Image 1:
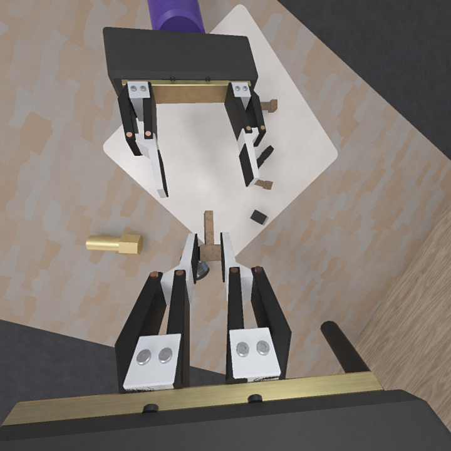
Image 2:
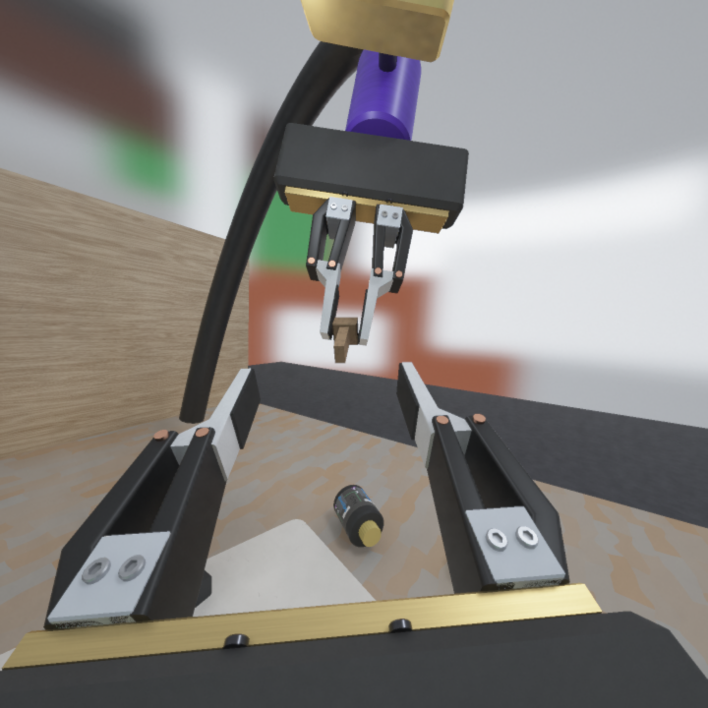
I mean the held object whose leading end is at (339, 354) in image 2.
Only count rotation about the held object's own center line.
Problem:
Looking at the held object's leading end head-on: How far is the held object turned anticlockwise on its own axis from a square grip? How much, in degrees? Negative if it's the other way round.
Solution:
+10
